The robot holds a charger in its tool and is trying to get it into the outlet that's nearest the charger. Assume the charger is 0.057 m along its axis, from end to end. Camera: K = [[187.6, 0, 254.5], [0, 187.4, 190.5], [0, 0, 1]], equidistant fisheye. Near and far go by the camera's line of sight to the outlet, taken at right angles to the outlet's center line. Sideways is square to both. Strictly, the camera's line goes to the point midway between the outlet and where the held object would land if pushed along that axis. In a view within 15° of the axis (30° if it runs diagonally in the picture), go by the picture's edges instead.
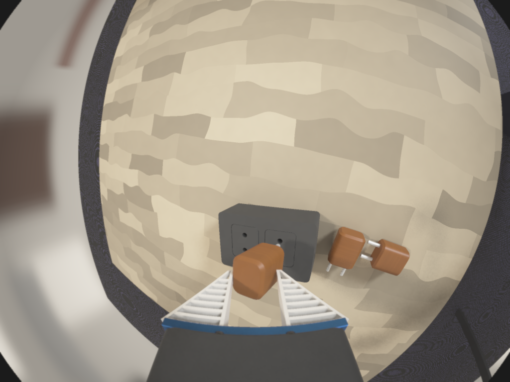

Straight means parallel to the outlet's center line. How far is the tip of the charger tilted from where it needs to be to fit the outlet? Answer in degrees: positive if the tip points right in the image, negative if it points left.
+9.1°
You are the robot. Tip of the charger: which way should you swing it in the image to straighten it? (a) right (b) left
b
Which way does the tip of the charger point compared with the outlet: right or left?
Right
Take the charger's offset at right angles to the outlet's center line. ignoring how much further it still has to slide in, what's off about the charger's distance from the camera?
it's too close
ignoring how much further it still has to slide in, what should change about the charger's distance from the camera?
make it farther
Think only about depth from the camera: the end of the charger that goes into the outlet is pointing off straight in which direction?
Away from the camera
